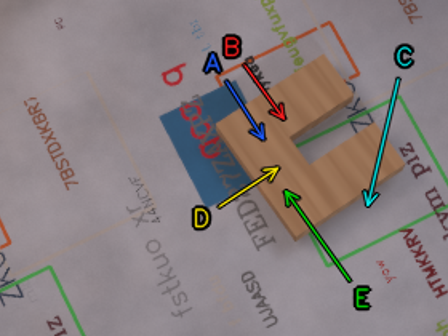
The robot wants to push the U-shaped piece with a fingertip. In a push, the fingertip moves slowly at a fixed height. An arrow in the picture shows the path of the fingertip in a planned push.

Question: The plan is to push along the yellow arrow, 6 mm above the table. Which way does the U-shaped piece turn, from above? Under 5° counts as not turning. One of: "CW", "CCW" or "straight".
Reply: straight
